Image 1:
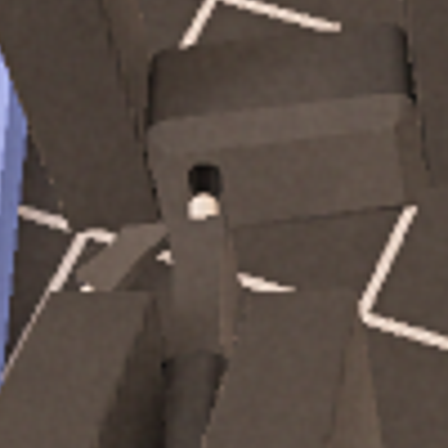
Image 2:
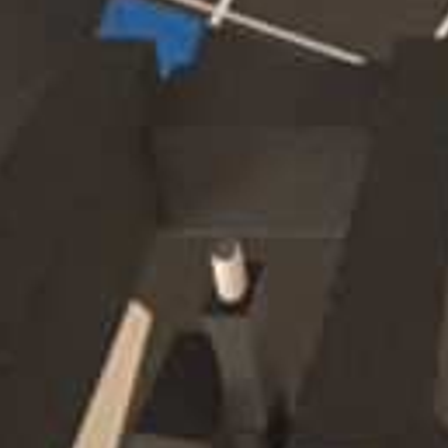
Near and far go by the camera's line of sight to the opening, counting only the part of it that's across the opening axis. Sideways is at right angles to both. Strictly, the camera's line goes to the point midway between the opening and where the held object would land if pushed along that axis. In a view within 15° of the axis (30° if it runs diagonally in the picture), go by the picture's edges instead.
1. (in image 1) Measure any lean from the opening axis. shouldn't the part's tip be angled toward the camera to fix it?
no
